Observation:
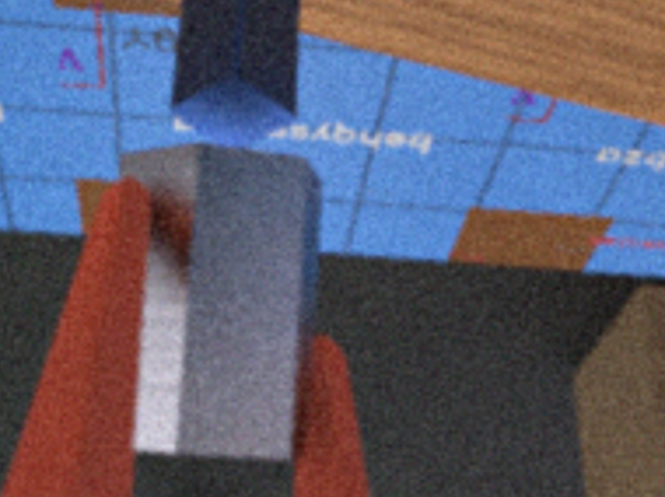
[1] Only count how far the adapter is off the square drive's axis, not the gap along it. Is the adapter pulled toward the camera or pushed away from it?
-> pulled
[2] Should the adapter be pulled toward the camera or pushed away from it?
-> pushed
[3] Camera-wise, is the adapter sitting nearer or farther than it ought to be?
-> nearer
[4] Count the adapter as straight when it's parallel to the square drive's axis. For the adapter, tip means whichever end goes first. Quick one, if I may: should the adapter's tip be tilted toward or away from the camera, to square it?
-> Away
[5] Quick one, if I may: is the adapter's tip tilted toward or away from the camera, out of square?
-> Toward
